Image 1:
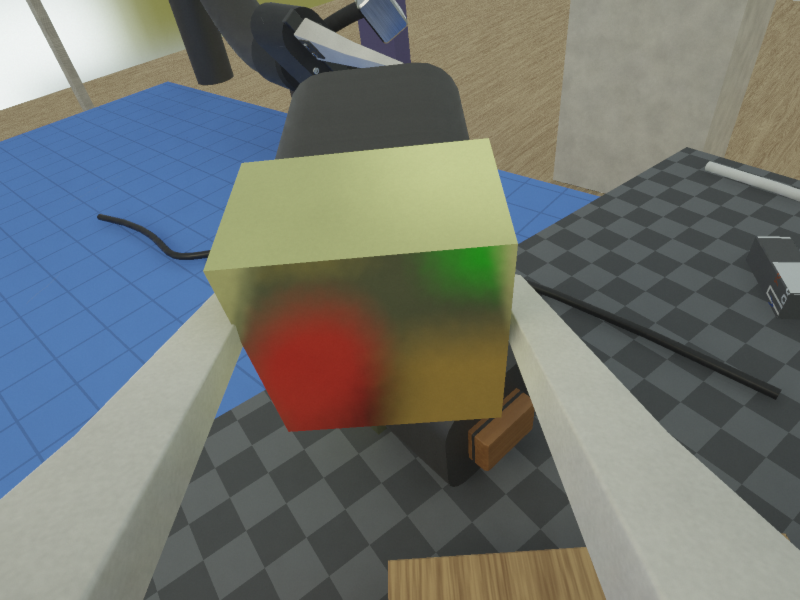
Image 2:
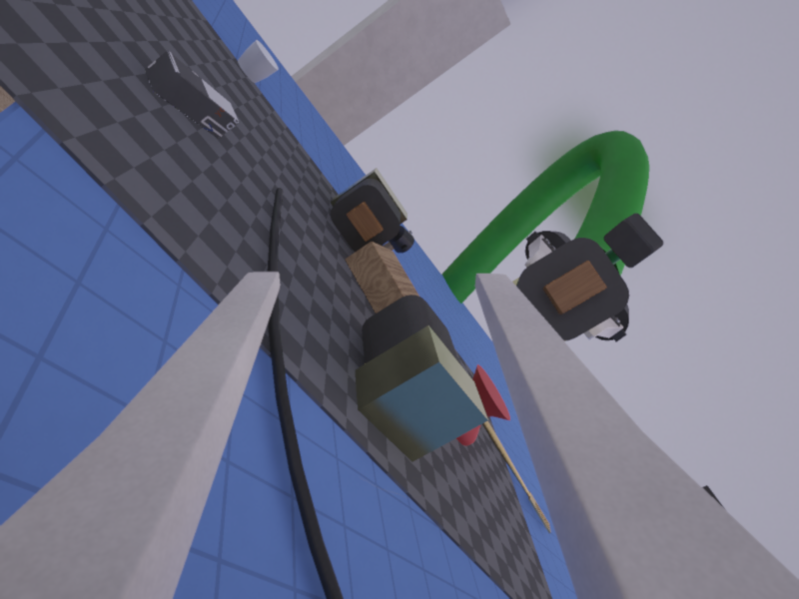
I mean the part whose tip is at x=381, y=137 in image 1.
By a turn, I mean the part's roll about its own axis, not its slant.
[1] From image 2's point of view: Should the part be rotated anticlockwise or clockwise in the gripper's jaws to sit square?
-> Anticlockwise
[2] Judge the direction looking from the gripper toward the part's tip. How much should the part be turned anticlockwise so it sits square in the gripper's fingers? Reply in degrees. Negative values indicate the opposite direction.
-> -8
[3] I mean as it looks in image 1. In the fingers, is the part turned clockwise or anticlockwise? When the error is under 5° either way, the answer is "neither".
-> Anticlockwise
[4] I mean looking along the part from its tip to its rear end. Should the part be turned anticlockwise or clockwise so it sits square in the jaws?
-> Anticlockwise
